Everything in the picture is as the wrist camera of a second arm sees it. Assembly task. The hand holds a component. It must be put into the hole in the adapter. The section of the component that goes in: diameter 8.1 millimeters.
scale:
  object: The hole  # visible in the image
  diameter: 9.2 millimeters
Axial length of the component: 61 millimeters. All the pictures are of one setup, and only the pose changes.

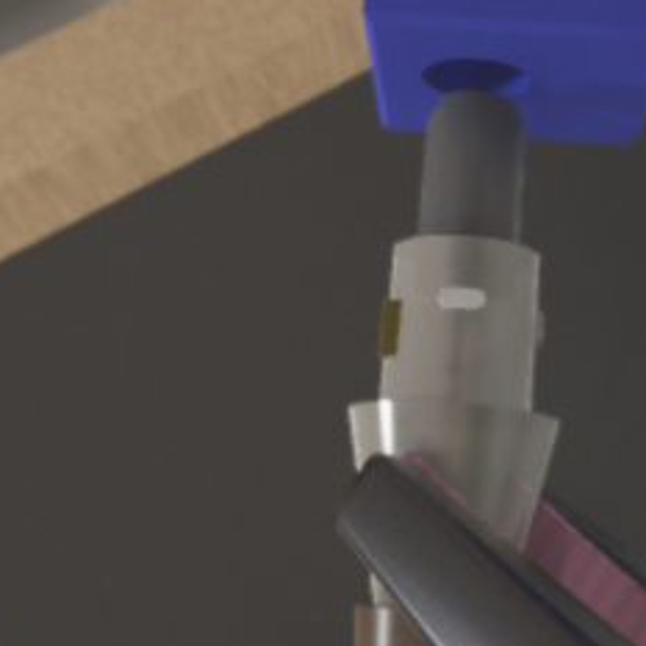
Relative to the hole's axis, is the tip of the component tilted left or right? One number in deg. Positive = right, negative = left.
0

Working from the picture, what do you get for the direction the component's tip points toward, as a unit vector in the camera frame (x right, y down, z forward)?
[0.06, -0.93, 0.37]

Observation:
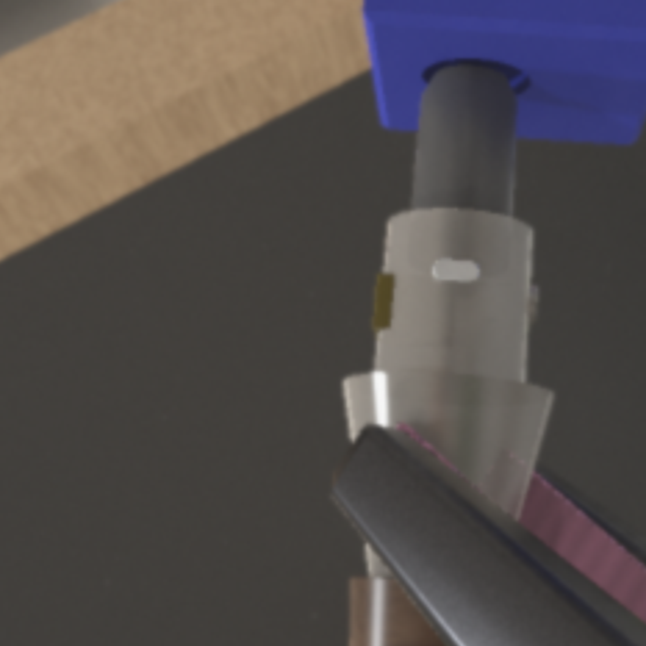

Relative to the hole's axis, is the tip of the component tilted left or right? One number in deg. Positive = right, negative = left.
0

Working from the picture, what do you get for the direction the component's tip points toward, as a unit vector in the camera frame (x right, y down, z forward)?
[0.05, -0.93, 0.38]

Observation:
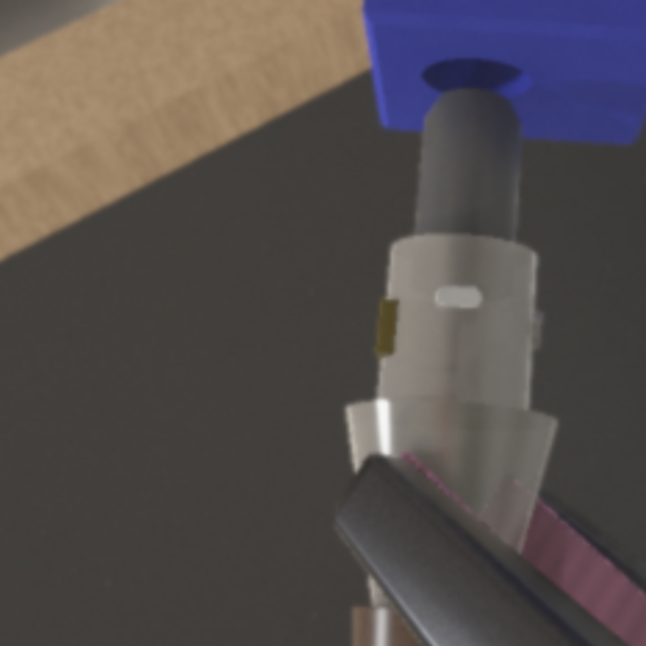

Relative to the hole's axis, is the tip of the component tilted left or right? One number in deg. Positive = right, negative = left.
0

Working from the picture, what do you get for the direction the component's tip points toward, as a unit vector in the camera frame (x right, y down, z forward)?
[0.05, -0.93, 0.38]
